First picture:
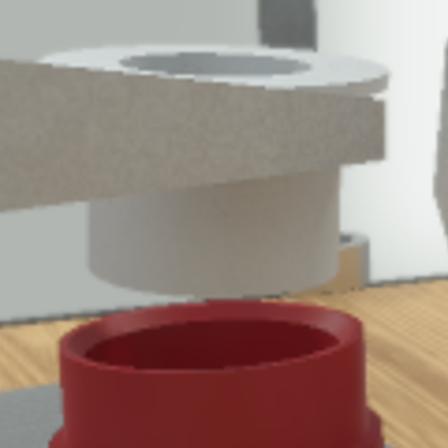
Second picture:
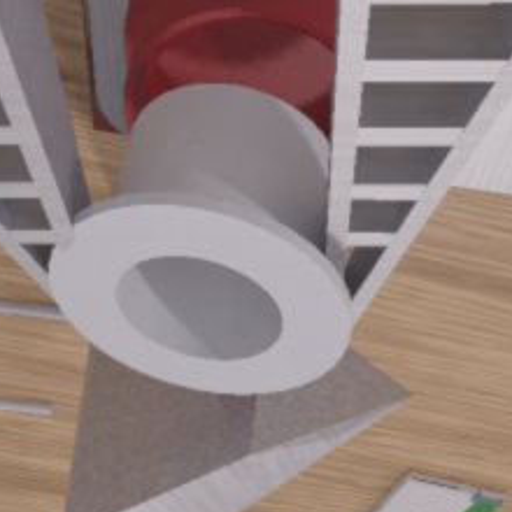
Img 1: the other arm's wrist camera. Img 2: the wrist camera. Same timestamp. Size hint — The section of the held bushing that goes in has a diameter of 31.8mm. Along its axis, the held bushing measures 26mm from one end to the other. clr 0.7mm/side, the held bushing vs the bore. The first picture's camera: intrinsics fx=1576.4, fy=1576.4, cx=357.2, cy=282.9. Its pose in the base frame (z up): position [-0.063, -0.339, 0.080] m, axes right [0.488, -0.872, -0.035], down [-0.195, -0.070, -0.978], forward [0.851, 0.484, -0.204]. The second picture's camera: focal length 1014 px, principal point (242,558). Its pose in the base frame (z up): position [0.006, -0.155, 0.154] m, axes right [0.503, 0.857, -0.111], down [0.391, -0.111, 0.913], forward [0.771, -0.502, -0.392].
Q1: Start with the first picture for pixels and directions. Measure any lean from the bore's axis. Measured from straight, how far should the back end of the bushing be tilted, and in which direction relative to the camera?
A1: 3°, away from the camera
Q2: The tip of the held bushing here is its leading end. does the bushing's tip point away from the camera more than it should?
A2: yes
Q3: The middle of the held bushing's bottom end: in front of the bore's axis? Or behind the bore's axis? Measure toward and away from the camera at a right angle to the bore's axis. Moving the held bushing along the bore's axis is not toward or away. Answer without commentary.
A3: in front
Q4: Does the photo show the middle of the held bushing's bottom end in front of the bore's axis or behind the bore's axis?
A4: in front
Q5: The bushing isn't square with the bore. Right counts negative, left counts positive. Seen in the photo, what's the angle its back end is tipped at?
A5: -4°
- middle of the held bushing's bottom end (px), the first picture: (214,265)
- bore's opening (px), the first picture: (211,333)
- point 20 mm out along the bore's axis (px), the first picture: (203,180)
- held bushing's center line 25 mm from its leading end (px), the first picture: (216,69)
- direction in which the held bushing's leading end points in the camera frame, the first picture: [-0.03, 0.97, 0.25]
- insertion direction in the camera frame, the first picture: [0.04, 0.98, 0.20]
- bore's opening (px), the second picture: (251,124)
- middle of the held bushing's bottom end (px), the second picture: (233,169)
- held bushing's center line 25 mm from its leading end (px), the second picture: (200,308)
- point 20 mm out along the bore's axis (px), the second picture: (236,227)
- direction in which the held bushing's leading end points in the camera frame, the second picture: [0.19, -0.92, 0.35]
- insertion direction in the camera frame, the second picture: [0.11, -0.91, 0.39]
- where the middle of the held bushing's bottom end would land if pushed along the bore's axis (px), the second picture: (240,123)
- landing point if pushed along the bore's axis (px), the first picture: (217,335)
